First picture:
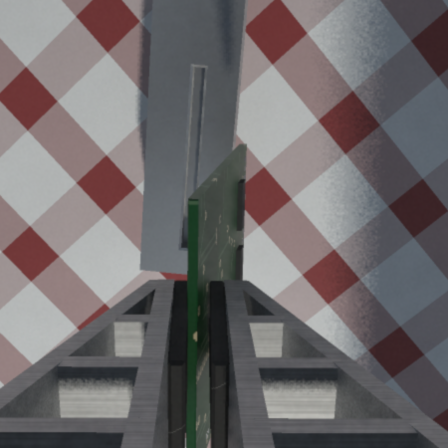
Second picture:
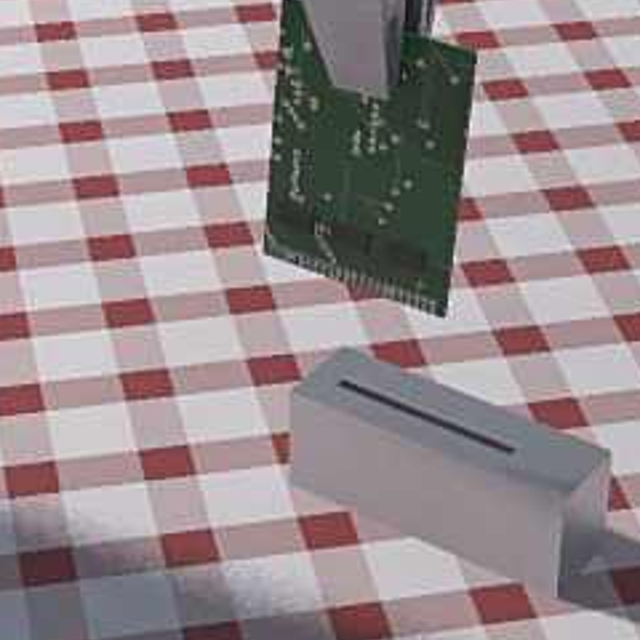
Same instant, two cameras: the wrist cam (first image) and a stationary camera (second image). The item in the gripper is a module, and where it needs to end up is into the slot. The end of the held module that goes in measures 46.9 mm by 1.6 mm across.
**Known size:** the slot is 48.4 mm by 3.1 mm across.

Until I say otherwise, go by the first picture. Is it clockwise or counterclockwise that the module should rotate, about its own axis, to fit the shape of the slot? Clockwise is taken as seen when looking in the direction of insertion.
clockwise
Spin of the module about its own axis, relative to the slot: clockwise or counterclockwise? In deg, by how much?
counterclockwise, 4°
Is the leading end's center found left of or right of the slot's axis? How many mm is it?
right, 14.2 mm
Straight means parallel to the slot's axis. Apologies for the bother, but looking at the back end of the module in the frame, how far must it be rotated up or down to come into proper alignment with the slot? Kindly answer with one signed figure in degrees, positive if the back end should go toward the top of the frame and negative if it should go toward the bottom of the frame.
-2°
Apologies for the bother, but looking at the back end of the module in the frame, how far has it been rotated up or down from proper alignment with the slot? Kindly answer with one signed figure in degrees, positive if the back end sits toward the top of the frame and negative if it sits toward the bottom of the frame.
+2°
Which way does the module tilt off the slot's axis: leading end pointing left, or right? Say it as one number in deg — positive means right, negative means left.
5
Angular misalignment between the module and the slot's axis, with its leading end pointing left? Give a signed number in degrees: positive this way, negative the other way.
-5
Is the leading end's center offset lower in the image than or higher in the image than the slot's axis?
lower
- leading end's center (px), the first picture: (240, 248)
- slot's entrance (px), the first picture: (192, 161)
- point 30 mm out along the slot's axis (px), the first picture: (181, 184)
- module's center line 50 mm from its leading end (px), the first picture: (206, 319)
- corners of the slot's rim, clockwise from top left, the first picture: (192, 66), (204, 68), (192, 249), (180, 248)
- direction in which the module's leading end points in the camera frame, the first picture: [0.13, -0.34, 0.93]
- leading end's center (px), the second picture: (353, 284)
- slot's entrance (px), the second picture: (424, 414)
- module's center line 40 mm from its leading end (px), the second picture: (368, 126)
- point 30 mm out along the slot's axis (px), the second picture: (428, 309)
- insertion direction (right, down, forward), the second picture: [0.00, 0.85, 0.53]
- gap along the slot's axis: 40.8 mm
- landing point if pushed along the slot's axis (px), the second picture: (350, 430)
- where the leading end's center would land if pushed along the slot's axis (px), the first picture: (245, 207)
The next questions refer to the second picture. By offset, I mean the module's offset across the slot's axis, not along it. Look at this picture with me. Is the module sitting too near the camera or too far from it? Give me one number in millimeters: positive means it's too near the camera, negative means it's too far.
+7.1 mm
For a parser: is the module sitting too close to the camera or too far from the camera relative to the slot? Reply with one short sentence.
It is too close to the camera.
